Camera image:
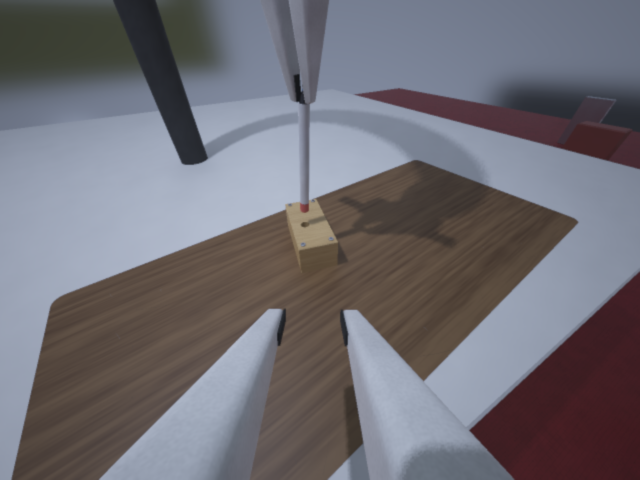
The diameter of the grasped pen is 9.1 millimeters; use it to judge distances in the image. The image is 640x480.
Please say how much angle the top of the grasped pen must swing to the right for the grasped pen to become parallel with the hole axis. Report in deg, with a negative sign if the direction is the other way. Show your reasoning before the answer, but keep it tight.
Lower end at [304, 211]
50 mm back along its center line: [304, 163]
If it were straight, that would be at [300, 164]
The difference has a component of 3.7 px to the right
At about 1.12 px/mm, that's 3.7 / 1.12 = 3.3 mm
Its top leans asin(3.3 / 50) = 4° that way, so its lower end points to the left
Answer: -4
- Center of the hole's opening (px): [305, 224]
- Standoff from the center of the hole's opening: 16.7 mm
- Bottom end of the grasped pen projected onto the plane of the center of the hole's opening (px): [305, 223]
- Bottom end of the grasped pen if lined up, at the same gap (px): [303, 211]
